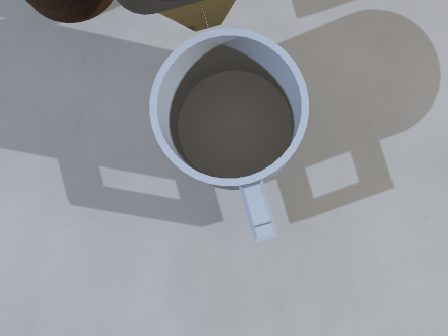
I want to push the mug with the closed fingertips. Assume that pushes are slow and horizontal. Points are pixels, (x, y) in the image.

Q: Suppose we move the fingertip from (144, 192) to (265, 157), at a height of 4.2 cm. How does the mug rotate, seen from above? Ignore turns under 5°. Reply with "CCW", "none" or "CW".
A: CCW
